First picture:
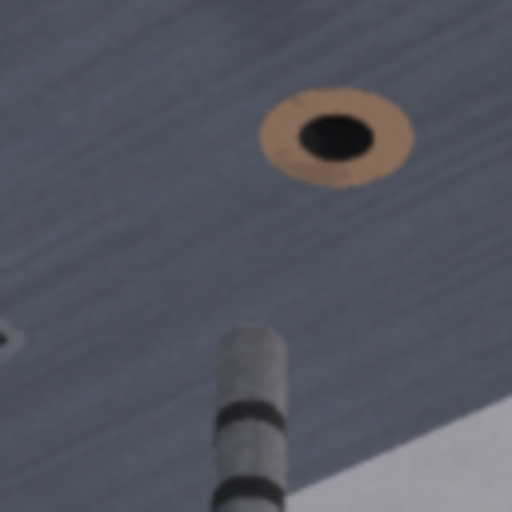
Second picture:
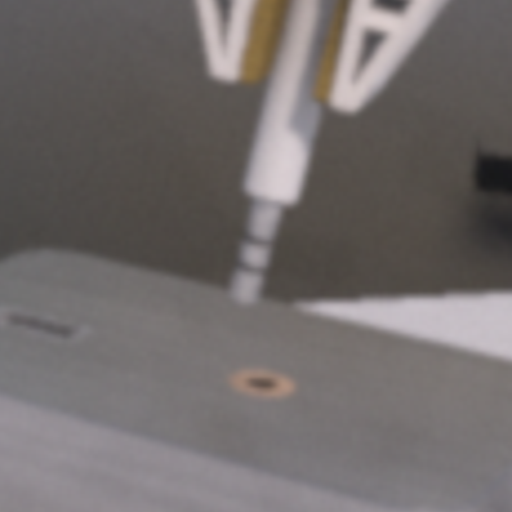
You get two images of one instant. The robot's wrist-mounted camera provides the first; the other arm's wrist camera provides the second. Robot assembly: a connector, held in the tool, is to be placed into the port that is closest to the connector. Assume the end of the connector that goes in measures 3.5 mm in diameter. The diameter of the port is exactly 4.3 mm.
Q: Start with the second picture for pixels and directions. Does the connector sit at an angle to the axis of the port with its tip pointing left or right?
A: left
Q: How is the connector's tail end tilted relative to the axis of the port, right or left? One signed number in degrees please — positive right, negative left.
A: +6.4
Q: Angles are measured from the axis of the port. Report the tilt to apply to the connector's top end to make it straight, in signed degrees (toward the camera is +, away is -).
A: +1.9°
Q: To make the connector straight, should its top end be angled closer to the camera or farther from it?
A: It should be angled closer to the camera.
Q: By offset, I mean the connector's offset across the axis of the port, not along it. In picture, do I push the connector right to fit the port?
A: Yes
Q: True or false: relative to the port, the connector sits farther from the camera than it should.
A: True
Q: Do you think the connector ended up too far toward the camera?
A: No
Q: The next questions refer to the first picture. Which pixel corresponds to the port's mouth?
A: (336, 137)
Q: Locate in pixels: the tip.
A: (251, 340)
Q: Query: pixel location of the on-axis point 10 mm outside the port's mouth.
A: (337, 326)
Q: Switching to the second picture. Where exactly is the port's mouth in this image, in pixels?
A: (261, 383)
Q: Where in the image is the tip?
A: (242, 301)
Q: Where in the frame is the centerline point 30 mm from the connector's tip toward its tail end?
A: (303, 62)
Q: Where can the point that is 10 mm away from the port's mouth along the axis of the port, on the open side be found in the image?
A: (272, 308)
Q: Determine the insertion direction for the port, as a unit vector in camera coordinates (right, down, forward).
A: [-0.06, 0.87, 0.48]
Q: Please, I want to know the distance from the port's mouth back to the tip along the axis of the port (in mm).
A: 9.5 mm
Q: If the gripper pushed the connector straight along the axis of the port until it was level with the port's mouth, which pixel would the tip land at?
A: (232, 372)
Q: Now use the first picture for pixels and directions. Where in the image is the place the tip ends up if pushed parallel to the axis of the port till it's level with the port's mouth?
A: (257, 160)
